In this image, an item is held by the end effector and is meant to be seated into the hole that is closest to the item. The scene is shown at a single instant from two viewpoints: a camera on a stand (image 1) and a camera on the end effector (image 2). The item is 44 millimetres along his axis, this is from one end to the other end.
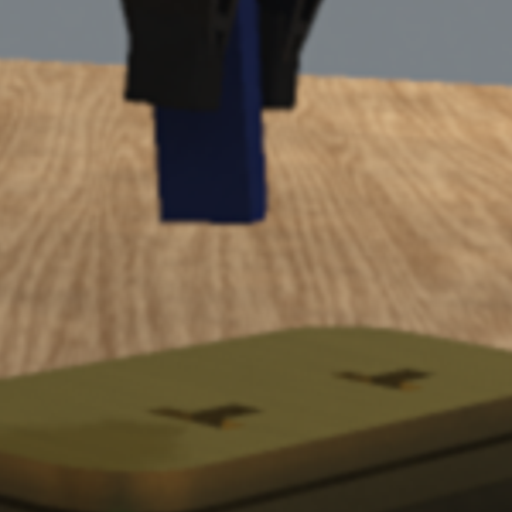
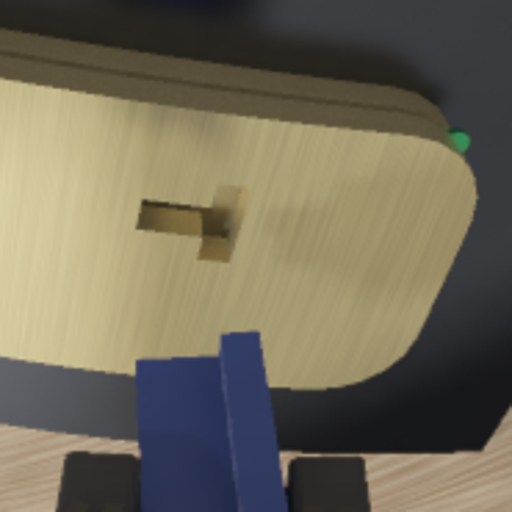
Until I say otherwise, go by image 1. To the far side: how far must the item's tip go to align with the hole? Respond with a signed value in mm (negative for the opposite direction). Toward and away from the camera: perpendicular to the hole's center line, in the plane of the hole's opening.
0

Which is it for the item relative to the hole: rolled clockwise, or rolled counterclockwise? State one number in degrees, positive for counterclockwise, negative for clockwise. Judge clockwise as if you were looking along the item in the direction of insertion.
11
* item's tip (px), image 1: x=228, y=217
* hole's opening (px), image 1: x=217, y=413
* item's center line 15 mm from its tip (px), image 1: x=223, y=130
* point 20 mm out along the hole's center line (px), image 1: x=223, y=302
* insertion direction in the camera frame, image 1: [-0.06, 0.97, 0.24]
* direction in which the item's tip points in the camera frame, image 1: [0.06, 0.97, 0.23]
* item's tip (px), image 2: x=196, y=368
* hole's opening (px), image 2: x=190, y=221
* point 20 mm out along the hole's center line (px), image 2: x=194, y=299
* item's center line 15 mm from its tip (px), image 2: x=204, y=453
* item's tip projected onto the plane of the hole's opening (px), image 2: x=188, y=220
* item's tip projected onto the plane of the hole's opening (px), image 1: x=218, y=413
